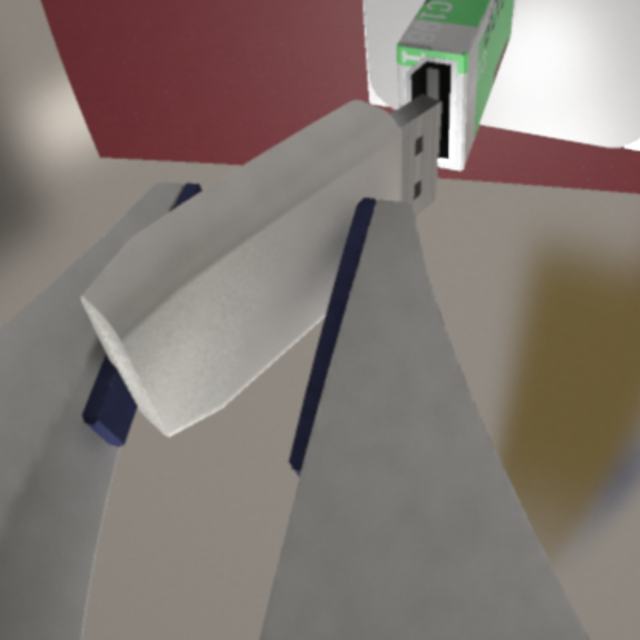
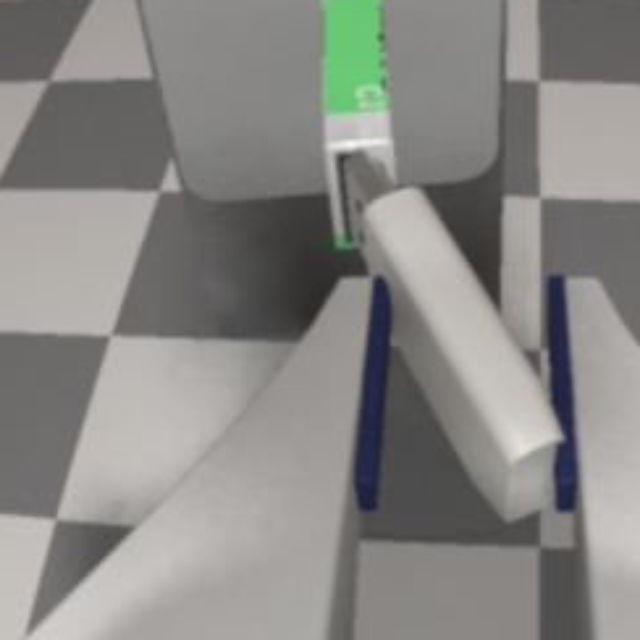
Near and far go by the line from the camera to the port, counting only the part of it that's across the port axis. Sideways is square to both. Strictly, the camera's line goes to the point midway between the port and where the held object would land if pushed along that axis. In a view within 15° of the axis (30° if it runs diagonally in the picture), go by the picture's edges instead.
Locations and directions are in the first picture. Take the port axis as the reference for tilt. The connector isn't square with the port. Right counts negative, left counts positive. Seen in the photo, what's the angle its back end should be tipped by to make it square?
-22°

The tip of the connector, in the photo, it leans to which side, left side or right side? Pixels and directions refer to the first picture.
right

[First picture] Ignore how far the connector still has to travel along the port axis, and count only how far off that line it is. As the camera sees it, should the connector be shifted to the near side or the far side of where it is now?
the near side

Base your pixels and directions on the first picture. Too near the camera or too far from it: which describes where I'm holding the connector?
Too far from it.
